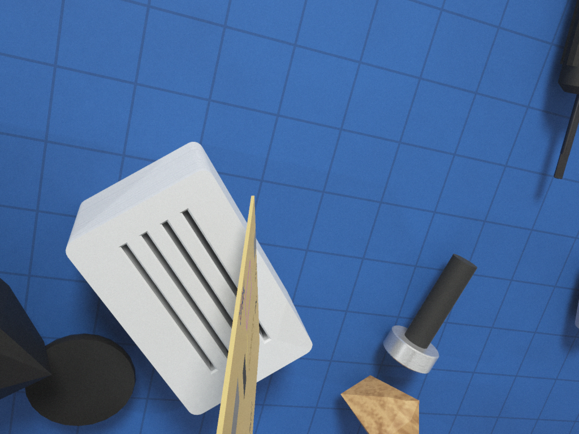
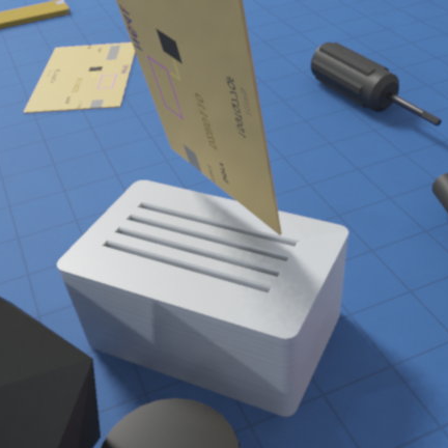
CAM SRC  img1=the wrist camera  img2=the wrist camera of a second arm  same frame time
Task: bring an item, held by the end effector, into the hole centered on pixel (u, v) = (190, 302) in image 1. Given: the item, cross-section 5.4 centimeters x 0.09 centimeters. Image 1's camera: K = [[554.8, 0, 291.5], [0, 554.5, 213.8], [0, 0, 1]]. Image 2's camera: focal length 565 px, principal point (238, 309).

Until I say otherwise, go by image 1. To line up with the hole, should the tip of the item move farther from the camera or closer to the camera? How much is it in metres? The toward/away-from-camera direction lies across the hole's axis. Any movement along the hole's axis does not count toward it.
farther, 0.0072 m
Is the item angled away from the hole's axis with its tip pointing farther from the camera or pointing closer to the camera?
closer
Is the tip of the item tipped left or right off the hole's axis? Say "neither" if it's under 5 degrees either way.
right
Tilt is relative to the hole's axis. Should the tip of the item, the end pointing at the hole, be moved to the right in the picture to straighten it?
No
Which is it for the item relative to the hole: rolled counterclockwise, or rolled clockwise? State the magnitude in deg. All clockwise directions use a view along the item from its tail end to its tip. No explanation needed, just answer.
clockwise, 26 degrees
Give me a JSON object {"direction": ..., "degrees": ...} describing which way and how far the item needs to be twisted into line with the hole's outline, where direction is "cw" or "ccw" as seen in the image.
{"direction": "ccw", "degrees": 26}
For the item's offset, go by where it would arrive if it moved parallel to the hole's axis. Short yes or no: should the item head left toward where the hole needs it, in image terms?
Yes
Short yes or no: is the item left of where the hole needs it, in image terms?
No
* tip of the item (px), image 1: (255, 273)
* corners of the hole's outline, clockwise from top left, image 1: (142, 237), (147, 234), (233, 358), (228, 361)
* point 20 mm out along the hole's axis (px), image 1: (195, 336)
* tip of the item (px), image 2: (222, 188)
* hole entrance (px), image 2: (194, 250)
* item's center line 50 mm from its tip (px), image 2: (183, 51)
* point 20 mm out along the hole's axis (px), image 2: (185, 195)
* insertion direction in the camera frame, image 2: [0.06, 0.68, 0.73]
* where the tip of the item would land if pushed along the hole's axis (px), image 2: (224, 206)
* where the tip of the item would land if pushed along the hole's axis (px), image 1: (252, 264)
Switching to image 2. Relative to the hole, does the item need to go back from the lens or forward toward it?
Forward toward the lens, 20.1 mm.
